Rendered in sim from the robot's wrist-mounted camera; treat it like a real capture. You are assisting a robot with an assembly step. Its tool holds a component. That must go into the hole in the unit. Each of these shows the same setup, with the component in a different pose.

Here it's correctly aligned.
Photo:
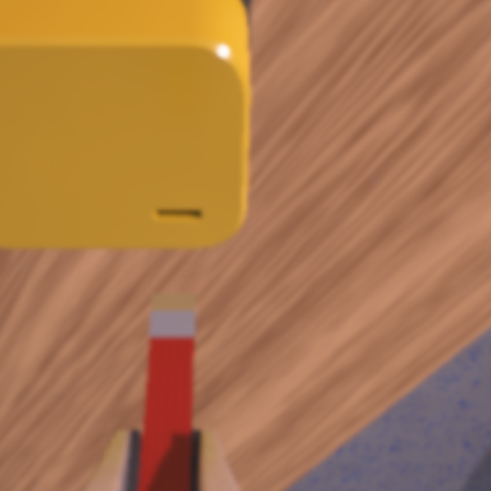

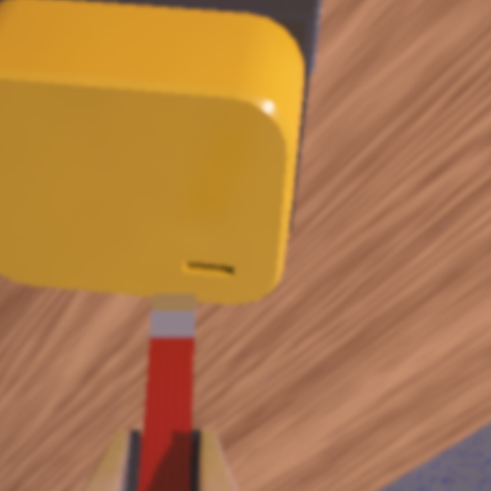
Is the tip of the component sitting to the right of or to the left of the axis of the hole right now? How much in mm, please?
4.8 mm left
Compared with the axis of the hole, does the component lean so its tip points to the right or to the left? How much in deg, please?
7 degrees left
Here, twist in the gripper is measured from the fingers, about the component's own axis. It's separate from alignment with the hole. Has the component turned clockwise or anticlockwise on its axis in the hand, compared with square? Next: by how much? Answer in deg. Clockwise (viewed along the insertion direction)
0 degrees
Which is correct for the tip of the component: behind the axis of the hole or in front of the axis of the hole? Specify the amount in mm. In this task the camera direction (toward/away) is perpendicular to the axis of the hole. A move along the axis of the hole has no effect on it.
2.0 mm behind
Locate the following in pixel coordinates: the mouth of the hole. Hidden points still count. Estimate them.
(208, 269)

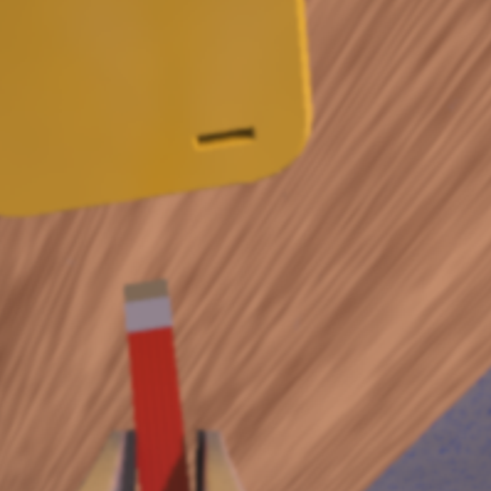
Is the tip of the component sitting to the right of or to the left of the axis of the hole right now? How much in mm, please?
12.1 mm left
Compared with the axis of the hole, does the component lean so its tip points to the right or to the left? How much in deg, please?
5 degrees left
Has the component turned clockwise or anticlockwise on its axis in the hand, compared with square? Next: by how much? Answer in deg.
5 degrees anticlockwise
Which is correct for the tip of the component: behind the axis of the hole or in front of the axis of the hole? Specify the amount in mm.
24.9 mm behind
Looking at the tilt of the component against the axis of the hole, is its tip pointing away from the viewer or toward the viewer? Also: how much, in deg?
5 degrees toward
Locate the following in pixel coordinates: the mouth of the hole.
(224, 138)

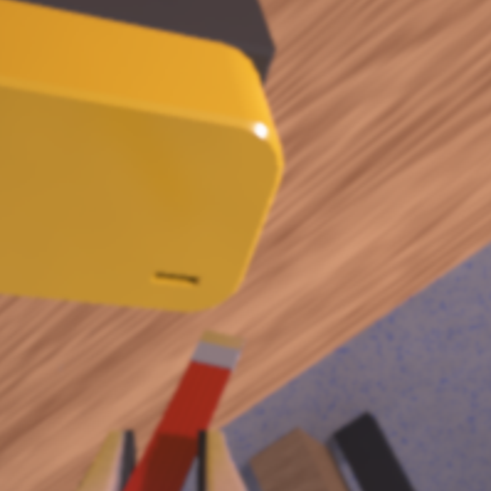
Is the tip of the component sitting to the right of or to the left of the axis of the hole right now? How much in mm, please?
6.6 mm right
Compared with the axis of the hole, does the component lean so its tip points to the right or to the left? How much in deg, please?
20 degrees right
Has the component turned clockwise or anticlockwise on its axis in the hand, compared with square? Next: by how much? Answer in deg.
6 degrees clockwise
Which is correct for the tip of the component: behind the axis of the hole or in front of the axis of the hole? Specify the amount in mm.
3.1 mm behind
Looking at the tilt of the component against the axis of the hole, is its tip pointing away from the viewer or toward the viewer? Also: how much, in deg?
19 degrees away
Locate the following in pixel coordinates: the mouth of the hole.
(176, 279)

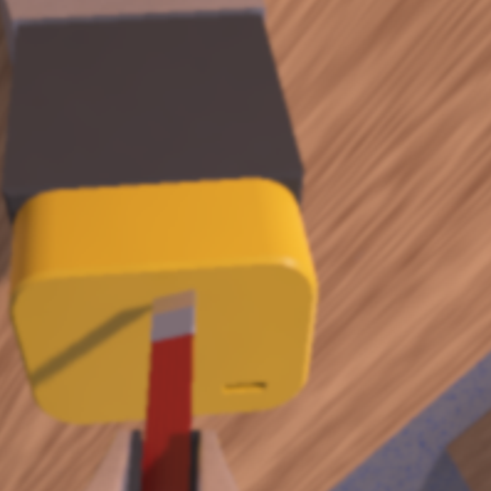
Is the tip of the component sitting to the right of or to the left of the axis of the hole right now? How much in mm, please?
10.6 mm left
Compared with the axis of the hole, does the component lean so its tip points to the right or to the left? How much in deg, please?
6 degrees right
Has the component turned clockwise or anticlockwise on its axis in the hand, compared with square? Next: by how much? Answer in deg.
17 degrees anticlockwise
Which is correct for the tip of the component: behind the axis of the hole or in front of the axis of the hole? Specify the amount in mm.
28.8 mm in front
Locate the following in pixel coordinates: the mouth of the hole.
(245, 387)

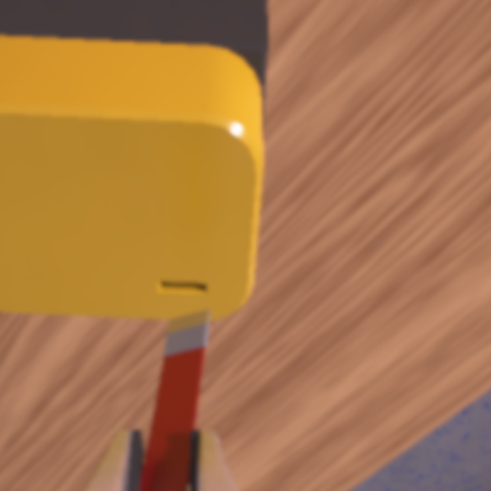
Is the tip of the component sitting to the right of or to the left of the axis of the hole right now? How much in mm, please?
1.7 mm right
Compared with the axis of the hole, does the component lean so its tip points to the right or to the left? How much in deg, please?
3 degrees right
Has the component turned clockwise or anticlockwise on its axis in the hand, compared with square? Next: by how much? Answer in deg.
21 degrees anticlockwise
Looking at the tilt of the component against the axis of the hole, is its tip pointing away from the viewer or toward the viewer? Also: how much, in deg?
5 degrees away
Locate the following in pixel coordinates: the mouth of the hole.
(182, 287)

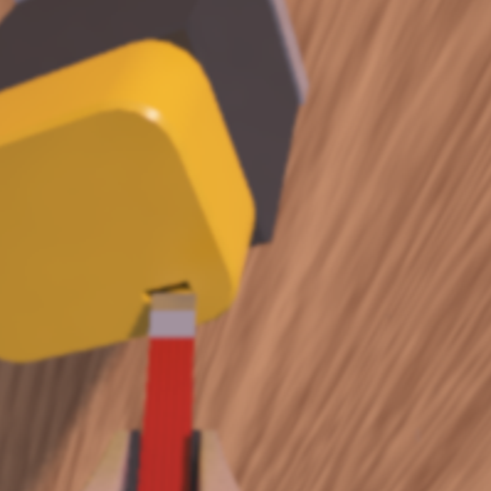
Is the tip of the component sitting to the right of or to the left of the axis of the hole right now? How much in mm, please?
1.4 mm right
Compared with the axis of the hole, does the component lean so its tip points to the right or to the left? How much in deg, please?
10 degrees left
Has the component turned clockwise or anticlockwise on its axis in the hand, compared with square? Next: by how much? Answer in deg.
0 degrees
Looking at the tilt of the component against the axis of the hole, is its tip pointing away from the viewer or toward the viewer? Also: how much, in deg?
4 degrees toward
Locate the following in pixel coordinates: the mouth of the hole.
(167, 291)

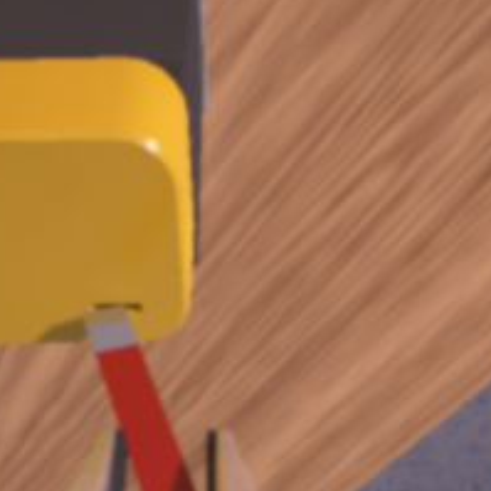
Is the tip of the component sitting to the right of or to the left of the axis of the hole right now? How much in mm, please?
2.3 mm left
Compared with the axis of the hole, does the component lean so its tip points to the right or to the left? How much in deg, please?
18 degrees left
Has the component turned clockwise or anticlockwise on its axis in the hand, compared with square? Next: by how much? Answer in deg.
0 degrees
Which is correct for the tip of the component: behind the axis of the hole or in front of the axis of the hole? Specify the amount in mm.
0.7 mm in front
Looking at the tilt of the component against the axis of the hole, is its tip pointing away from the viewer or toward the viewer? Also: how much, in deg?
5 degrees away
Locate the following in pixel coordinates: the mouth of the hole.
(117, 309)
